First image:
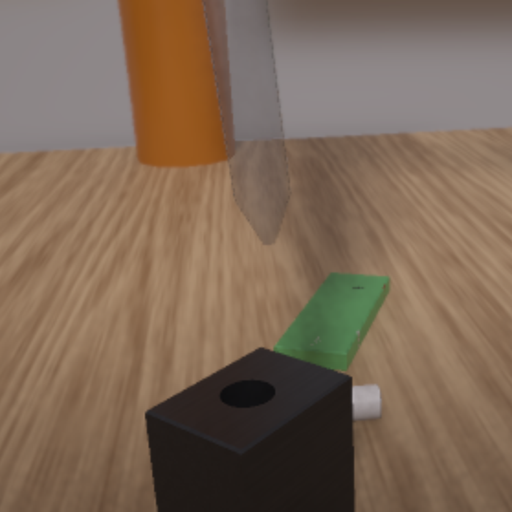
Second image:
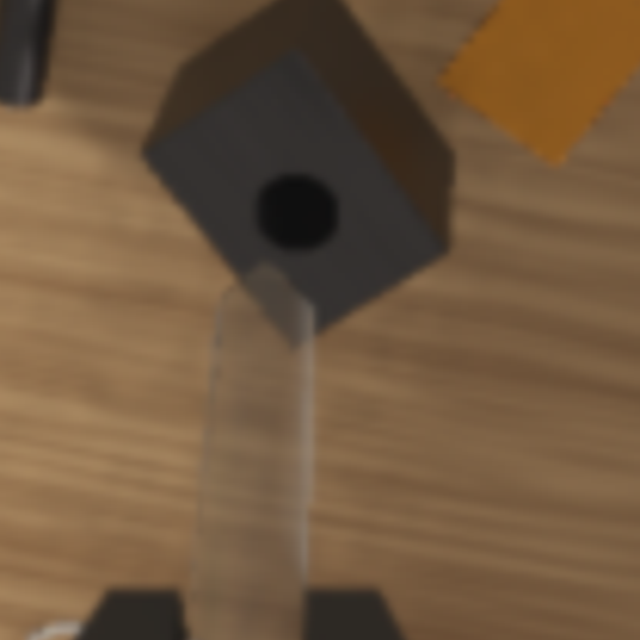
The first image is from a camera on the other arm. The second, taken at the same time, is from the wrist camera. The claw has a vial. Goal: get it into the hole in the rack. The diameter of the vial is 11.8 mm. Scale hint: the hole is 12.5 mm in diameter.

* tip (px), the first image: (269, 242)
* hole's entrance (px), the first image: (247, 393)
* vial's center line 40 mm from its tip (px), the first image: (242, 52)
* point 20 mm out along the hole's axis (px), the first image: (241, 312)
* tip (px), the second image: (267, 273)
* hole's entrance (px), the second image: (296, 213)
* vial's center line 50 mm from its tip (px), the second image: (252, 520)
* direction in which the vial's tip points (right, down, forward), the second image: [0.00, -0.59, 0.81]
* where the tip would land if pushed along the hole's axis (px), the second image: (293, 167)
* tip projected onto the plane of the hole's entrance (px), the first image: (277, 387)

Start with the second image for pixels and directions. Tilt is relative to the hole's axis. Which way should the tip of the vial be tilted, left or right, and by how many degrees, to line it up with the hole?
Right, 5.4 degrees

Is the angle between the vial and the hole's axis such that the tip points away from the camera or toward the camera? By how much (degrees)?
toward, 4.2°

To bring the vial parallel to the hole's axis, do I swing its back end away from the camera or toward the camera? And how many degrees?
toward, 4.2°

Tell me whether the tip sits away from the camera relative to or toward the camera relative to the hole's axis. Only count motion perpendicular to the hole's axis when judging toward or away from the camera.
toward

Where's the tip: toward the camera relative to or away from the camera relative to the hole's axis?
toward

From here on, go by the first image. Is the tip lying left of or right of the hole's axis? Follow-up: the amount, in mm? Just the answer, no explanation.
right, 7 mm

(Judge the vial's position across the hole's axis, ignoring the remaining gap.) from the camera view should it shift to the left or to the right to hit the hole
to the left
